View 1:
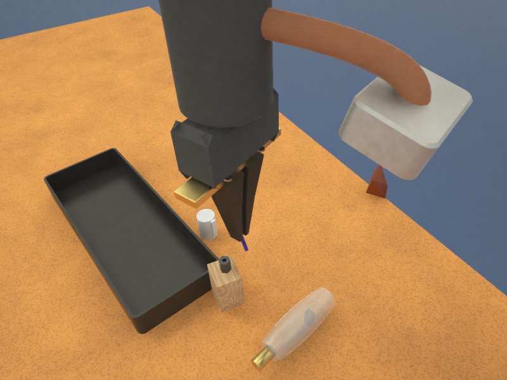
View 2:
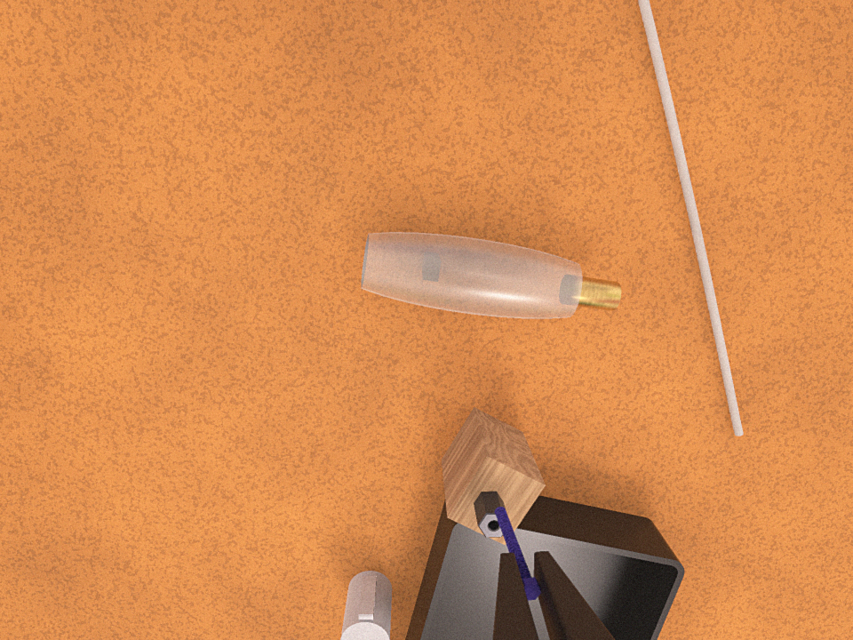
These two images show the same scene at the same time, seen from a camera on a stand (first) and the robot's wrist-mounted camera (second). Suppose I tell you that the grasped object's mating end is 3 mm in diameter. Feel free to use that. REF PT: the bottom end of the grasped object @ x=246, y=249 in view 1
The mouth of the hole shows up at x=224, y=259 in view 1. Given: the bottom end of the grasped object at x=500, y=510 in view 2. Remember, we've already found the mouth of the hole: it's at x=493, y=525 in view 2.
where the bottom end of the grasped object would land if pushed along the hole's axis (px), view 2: x=486, y=457
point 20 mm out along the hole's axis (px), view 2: x=504, y=569
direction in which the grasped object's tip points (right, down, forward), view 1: [0.24, 0.71, 0.66]
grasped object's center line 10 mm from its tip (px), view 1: x=243, y=241
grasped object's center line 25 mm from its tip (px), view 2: x=530, y=591
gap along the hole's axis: 27.6 mm
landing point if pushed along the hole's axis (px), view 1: x=248, y=271
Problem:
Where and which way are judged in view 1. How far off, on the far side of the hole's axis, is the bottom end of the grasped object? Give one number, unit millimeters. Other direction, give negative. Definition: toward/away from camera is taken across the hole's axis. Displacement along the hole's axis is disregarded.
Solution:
-14.7
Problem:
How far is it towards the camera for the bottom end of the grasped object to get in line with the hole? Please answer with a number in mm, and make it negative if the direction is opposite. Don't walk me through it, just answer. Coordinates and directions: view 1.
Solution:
-14.7
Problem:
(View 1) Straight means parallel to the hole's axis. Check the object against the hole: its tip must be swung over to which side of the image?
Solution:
Left
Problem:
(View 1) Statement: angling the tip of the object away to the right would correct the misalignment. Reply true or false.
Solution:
false
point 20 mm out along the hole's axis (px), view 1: x=222, y=244
